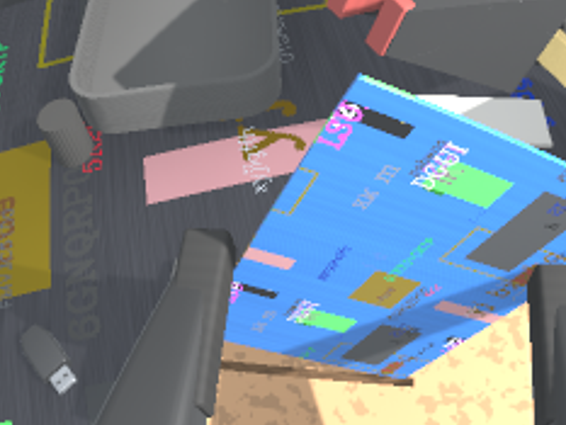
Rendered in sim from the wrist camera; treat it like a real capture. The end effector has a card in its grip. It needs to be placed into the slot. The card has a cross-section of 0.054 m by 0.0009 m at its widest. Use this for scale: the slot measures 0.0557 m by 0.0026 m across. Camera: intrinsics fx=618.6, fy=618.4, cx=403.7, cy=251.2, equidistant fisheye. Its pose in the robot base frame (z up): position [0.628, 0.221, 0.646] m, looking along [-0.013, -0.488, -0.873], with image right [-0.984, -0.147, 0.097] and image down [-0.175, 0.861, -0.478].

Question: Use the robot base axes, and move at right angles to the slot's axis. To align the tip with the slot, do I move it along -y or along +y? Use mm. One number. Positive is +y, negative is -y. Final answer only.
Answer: 0.1

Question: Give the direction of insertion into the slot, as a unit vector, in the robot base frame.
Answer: [0.00, 0.00, -1.00]

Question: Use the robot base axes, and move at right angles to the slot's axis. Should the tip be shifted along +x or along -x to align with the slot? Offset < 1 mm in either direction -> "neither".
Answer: neither

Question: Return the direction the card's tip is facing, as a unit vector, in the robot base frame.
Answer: [0.39, 0.11, -0.91]

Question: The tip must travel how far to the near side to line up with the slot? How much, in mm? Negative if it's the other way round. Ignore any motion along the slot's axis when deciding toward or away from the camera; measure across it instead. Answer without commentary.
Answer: 0.1

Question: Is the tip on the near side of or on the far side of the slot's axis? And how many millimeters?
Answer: Far side, 0.1 mm
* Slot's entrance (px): (307, 373)
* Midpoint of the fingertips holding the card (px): (381, 247)
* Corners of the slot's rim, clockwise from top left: (205, 358), (414, 377), (413, 386), (203, 367)
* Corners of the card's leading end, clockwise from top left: (203, 332), (398, 375), (398, 378), (202, 335)
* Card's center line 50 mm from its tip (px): (407, 265)
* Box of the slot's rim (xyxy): [203, 358, 414, 386]
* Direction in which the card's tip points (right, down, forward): [-0.49, 0.46, 0.74]
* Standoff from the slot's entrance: 12.6 mm
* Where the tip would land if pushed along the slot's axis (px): (307, 373)
